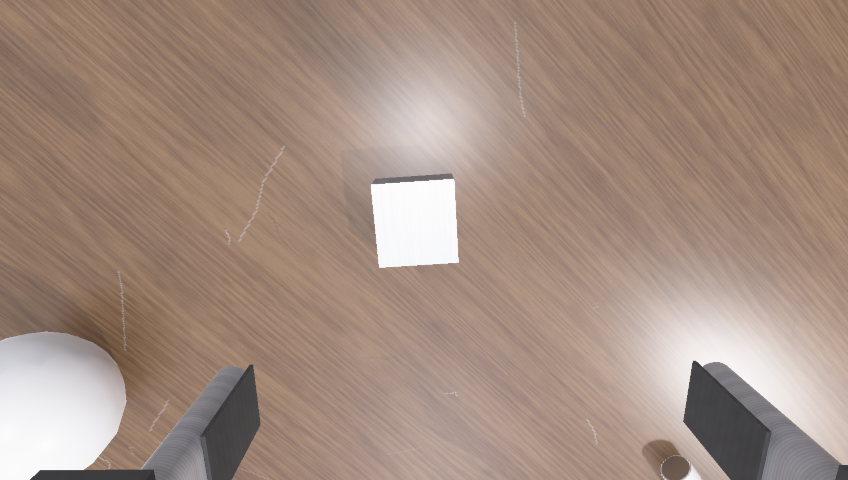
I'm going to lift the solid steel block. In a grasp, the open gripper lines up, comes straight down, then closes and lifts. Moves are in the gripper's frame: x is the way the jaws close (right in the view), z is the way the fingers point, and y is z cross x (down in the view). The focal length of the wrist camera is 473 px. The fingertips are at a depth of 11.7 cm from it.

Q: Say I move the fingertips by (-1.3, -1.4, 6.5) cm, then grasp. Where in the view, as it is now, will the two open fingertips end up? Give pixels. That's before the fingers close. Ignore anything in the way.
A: (277, 259) and (562, 255)

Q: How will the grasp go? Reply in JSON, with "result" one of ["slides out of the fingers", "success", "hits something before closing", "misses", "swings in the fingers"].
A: {"result": "misses"}

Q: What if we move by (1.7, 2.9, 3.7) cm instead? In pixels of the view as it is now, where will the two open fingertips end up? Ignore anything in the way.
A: (353, 405) and (667, 403)
